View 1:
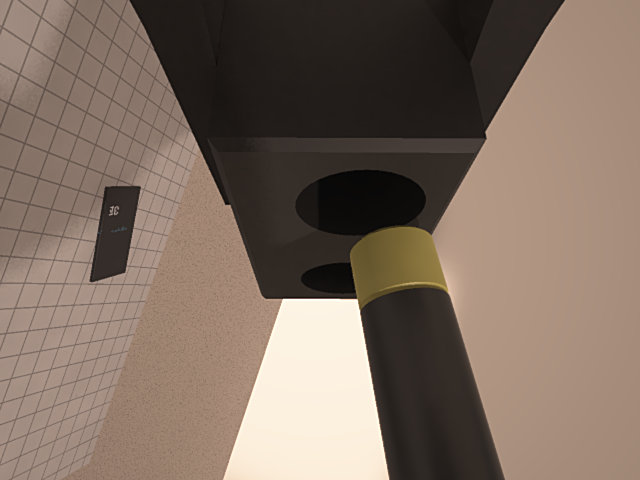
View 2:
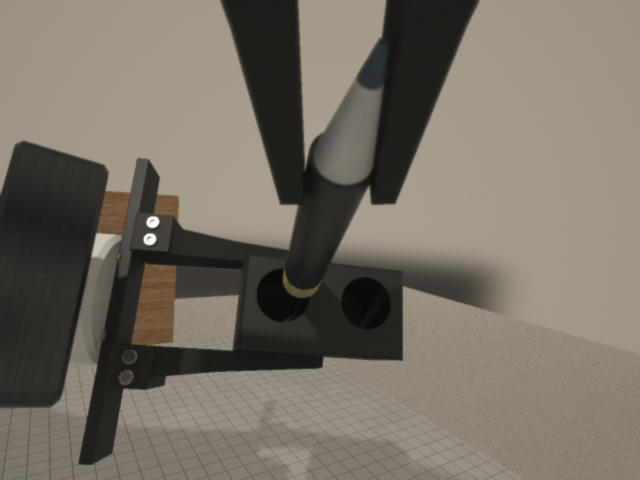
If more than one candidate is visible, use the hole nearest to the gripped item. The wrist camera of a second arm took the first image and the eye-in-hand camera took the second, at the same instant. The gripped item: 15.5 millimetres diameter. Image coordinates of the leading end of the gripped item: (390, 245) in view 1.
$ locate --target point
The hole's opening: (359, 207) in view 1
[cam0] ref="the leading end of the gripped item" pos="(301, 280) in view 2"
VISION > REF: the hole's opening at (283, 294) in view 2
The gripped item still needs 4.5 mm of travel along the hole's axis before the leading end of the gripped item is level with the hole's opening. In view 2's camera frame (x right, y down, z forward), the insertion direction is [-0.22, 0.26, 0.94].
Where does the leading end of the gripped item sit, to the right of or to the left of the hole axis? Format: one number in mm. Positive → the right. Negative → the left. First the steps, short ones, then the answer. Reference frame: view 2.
Leading end at (301, 280), hole at (283, 294)
Gap along the axis ≈ 4.5 mm
Pushed straight in, it lands at (299, 282)
Its miss has a component of 15.7 px to the right
Scale that way ≈ 2.32 px/mm
Offset = 15.7 / 2.32 = 6.8 mm
Final answer: 6.8
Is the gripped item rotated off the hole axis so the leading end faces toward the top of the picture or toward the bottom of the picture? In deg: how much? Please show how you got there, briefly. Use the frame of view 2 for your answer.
Leading end at (301, 280)
50 mm back along its center line: (317, 233)
If it were straight, that would be at (332, 252)
The difference has a component of 18.2 px toward the top of the picture
At about 3.12 px/mm, that's 18.2 / 3.12 = 5.8 mm
Its rear end leans asin(5.8 / 50) = 7° that way, so its leading end points toward the bottom of the picture
Final answer: 7° down
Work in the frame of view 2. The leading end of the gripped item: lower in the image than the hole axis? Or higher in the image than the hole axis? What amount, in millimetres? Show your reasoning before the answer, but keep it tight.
Leading end at (301, 280), hole at (283, 294)
Gap along the axis ≈ 4.5 mm
Pushed straight in, it lands at (299, 282)
Its miss has a component of 13.3 px toward the top of the picture
Scale that way ≈ 2.34 px/mm
Offset = 13.3 / 2.34 = 5.7 mm
Final answer: 5.7 mm higher
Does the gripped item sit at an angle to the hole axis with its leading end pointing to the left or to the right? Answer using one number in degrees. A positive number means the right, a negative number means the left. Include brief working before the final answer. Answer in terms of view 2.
Leading end at (301, 280)
50 mm back along its center line: (317, 233)
If it were straight, that would be at (332, 252)
The difference has a component of 14.5 px to the left
At about 3.14 px/mm, that's 14.5 / 3.14 = 4.6 mm
Its rear end leans asin(4.6 / 50) = 5° that way, so its leading end points to the right
Final answer: 5
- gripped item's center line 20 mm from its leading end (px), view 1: (415, 350)
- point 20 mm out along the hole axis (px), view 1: (365, 317)
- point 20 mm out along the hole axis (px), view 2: (291, 287)
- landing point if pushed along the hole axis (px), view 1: (388, 224)
